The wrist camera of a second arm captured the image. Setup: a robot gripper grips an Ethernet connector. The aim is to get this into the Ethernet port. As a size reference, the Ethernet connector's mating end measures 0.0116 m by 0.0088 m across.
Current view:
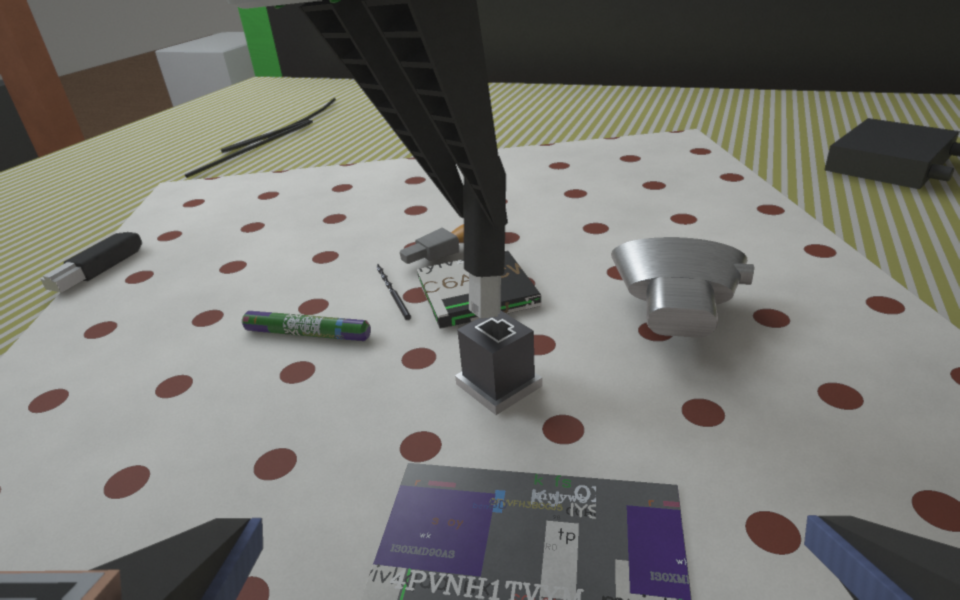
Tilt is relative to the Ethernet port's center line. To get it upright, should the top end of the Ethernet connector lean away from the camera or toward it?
toward
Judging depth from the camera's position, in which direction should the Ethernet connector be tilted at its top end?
Toward the camera's position
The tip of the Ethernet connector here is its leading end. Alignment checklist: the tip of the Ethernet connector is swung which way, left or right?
left
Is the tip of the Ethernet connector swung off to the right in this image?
No.
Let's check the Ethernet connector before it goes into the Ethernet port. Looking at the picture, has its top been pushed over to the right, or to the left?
Right
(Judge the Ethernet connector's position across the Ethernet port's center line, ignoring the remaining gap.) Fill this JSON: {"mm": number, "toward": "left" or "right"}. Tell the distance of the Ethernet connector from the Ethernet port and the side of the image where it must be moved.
{"mm": 4, "toward": "right"}
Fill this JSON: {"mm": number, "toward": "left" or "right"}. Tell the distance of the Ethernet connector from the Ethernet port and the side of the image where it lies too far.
{"mm": 4, "toward": "left"}
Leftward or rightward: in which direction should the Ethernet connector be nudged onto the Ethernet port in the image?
Rightward
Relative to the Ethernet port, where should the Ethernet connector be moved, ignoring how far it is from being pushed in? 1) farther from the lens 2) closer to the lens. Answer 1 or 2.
2
